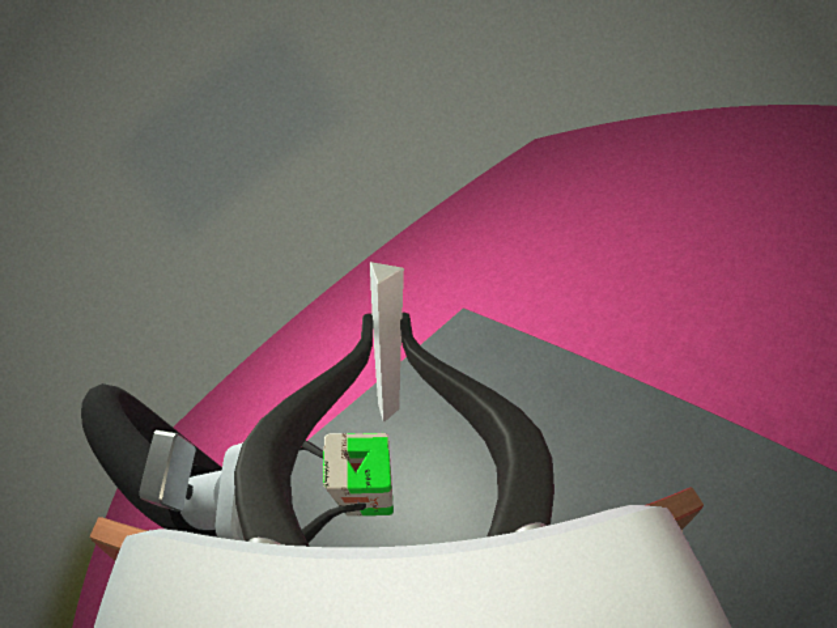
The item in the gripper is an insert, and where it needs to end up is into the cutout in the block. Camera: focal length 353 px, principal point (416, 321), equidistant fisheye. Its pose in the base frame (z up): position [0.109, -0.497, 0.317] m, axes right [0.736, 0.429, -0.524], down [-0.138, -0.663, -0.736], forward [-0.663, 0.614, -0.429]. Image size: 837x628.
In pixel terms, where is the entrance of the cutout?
(355, 458)

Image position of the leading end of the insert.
(387, 412)

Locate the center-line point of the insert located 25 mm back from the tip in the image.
(386, 386)

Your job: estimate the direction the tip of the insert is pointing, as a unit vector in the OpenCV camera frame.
[-0.05, 0.68, 0.74]

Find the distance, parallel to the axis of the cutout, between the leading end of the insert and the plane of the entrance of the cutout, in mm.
10.8 mm

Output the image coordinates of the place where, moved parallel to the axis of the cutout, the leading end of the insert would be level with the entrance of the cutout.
(387, 421)

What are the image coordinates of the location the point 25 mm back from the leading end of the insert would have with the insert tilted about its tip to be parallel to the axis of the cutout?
(385, 387)

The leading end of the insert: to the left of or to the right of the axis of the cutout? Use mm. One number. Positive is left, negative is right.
-19.8

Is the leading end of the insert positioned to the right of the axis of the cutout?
yes

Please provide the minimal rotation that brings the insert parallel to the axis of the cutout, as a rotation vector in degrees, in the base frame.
[1, 0, -1]

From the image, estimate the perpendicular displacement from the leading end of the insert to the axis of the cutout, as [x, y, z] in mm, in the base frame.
[-3.6, -26.2, 2.8]

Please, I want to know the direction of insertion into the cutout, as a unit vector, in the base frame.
[-0.62, 0.00, -0.79]

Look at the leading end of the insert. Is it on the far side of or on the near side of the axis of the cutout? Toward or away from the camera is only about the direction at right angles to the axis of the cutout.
far side

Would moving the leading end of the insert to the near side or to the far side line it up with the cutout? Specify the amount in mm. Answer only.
17.8 mm to the near side

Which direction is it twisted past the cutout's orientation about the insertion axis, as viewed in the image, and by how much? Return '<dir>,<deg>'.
clockwise,18

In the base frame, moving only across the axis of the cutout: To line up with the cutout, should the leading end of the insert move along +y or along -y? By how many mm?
26.2 mm -y
